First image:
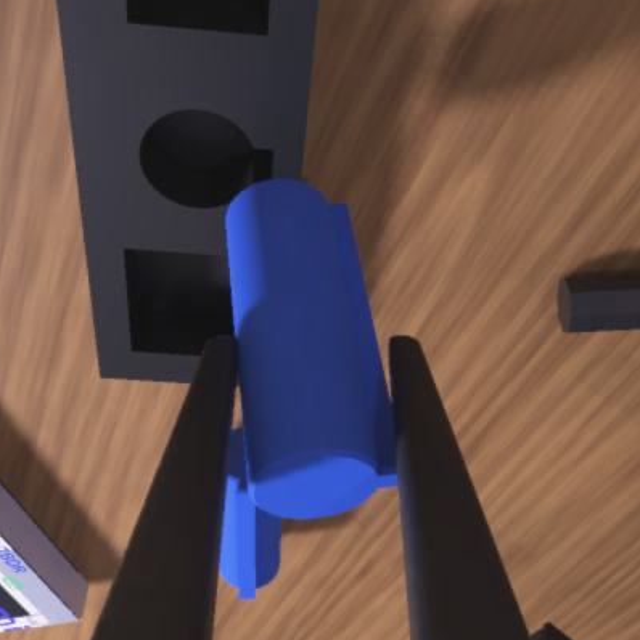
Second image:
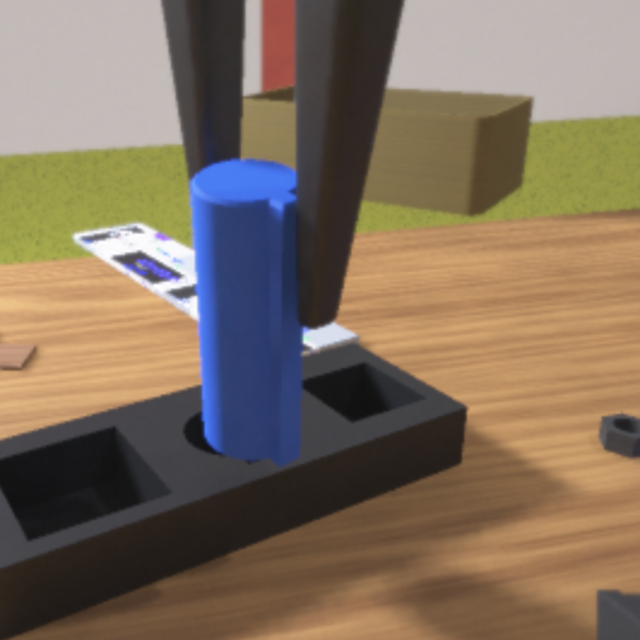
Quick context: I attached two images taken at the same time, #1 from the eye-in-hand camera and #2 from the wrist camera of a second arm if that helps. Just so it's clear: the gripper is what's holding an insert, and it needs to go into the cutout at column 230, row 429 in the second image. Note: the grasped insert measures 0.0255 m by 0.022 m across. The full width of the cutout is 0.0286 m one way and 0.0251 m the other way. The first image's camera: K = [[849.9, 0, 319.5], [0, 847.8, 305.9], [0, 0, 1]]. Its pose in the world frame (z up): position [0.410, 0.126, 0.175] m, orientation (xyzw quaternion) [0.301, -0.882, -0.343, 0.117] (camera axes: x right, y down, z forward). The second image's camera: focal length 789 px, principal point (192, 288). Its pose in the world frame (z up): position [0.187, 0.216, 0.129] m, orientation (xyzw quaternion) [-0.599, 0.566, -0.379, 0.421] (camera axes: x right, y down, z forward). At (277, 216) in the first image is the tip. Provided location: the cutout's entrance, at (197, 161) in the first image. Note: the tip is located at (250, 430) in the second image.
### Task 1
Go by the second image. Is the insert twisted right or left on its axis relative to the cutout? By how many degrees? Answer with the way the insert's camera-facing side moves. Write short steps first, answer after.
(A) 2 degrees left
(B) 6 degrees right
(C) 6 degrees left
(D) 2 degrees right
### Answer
Across its tip, its midline runs from (216, 448) to (283, 413)
Matched to the cutout, that would run from (214, 445) to (285, 415)
So it's rolled about 6° right
Final answer: B

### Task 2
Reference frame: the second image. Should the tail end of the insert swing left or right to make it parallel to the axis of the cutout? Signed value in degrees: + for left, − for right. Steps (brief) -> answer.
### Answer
Tip at (250, 430)
50 mm back along its center line: (247, 245)
If it were straight, that would be at (251, 229)
The difference has a component of 4.5 px left
At about 4.75 px/mm, that's 4.5 / 4.75 = 0.9 mm
Its tail end leans asin(0.9 / 50) = 1° that way, so its tip points right
Final answer: -1

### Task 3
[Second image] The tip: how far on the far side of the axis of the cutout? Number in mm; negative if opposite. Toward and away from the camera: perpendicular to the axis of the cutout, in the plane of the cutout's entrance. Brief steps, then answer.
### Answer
The second image: tip at (250, 430), cutout at (230, 429)
The first image: tip at (277, 216), cutout at (197, 161)
Let g be the gap along the axis, d the offset away from the second image's camera, and s the offset to the right in the second image
s ≈ 5.0 mm
In the second image it looks -0.2 mm out along the axis: 0.86 g + 0.52 d - 0.01 s = -0.2
In the first image it looks 18.5 mm across the axis (right is positive): -0.93 d + 0.38 s = 18.5
Solving: g = 10.6 mm, d = -17.8 mm
Final answer: -17.8

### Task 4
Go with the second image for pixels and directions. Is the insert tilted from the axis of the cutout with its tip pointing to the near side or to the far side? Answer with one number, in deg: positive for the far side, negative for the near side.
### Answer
10
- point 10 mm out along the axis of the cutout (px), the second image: (230, 396)
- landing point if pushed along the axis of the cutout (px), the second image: (250, 468)
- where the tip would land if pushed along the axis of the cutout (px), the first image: (279, 187)
